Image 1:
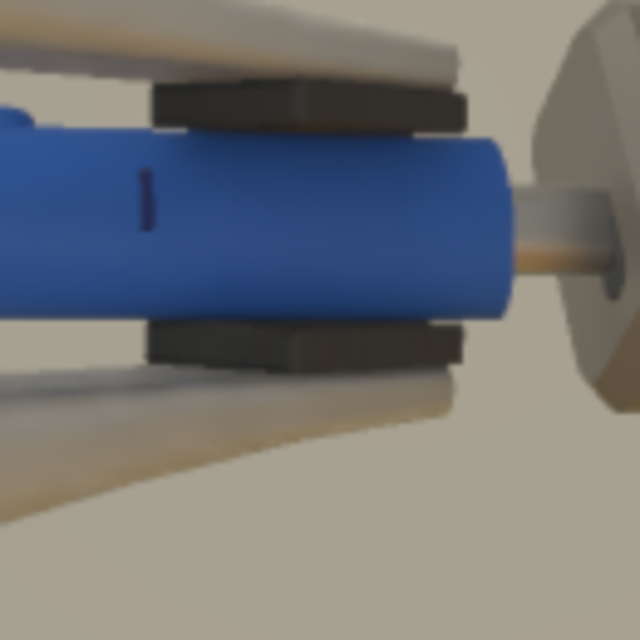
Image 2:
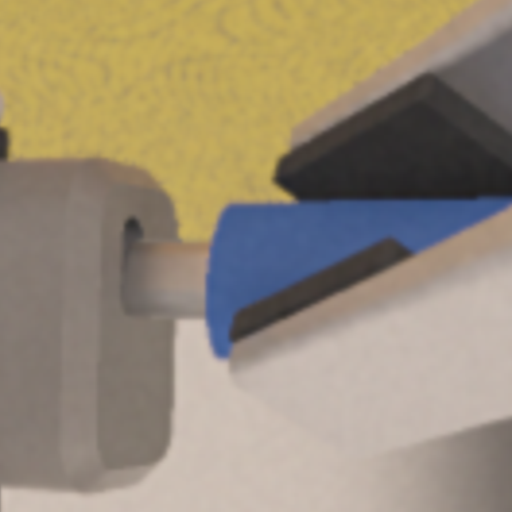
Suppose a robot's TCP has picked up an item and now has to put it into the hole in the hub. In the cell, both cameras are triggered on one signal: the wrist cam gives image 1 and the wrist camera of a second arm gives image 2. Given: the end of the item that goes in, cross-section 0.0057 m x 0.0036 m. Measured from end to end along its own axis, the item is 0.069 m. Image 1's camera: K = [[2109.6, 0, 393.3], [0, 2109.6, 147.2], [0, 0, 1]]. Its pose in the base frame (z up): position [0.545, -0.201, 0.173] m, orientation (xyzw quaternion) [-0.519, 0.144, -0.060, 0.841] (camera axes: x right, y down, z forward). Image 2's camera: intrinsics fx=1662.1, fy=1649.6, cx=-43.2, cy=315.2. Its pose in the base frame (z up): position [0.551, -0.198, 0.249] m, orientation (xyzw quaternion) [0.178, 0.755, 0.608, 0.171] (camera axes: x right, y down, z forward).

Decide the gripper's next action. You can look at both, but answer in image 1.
Twist the item 16° anticlockwise, as seen from its back end. Shift the item 2 mm toward the bottom of the picture and 1 mm toward the viewer. Then slide it straight in.
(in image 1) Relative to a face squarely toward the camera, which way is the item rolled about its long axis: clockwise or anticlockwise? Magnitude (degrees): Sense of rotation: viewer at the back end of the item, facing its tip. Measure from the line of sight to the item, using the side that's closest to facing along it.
anticlockwise, 20°
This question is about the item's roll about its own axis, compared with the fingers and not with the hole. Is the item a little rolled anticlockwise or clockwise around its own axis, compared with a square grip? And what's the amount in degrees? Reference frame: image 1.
anticlockwise, 20°
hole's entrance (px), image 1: [609, 255]
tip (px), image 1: [604, 230]
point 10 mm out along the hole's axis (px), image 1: [454, 254]
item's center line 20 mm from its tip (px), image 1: [288, 225]
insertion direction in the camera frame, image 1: [0.96, 0.03, 0.27]
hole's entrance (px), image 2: [132, 256]
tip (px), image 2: [131, 279]
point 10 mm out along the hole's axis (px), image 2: [265, 257]
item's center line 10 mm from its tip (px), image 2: [265, 281]
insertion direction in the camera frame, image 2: [-0.87, -0.02, 0.49]
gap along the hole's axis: 0 mm
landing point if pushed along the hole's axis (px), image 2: [130, 279]
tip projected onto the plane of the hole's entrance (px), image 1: [605, 230]
